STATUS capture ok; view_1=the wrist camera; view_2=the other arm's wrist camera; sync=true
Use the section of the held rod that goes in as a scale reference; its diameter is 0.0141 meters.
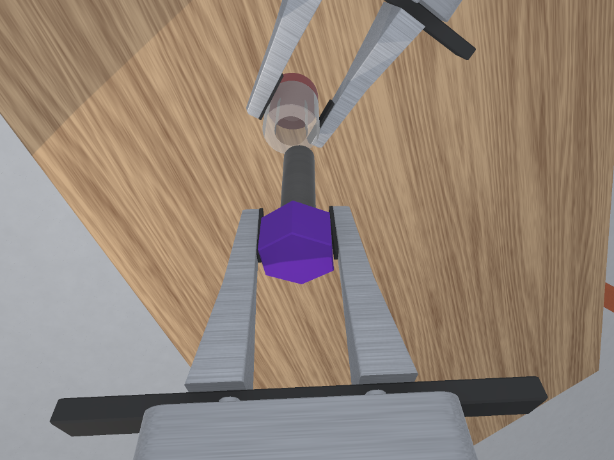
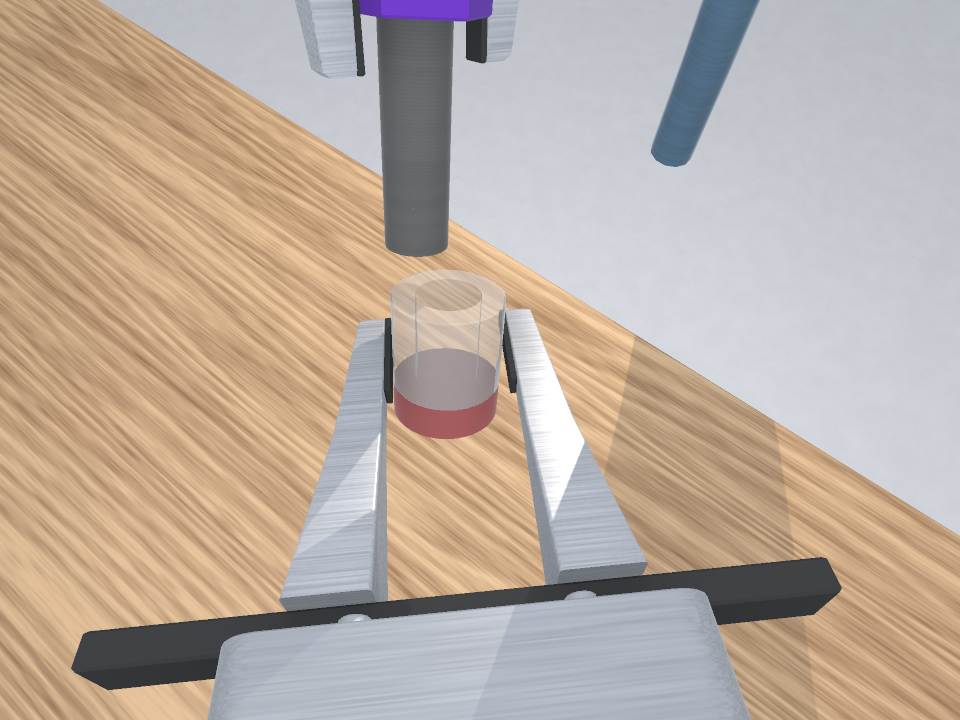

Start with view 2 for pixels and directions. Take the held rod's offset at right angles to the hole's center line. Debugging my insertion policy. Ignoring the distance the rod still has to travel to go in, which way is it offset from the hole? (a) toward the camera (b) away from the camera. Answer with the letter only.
b

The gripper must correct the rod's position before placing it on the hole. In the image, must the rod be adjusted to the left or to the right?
To the right

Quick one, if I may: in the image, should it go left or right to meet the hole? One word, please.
right
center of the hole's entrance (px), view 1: (291, 131)
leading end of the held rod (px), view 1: (299, 158)
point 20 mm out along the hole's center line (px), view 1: (289, 156)
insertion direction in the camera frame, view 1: [0.00, -0.72, 0.69]
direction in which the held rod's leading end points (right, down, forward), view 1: [0.00, -0.72, 0.69]
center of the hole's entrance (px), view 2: (448, 294)
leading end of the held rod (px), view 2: (416, 243)
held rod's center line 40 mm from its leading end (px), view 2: (415, 42)
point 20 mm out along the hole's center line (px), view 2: (451, 210)
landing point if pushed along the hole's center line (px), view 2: (416, 284)
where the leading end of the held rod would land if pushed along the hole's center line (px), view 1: (299, 145)

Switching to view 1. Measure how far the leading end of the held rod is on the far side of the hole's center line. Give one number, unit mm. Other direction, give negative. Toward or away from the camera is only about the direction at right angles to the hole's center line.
7.5

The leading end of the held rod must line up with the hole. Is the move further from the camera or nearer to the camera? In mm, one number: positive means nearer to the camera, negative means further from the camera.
7.5
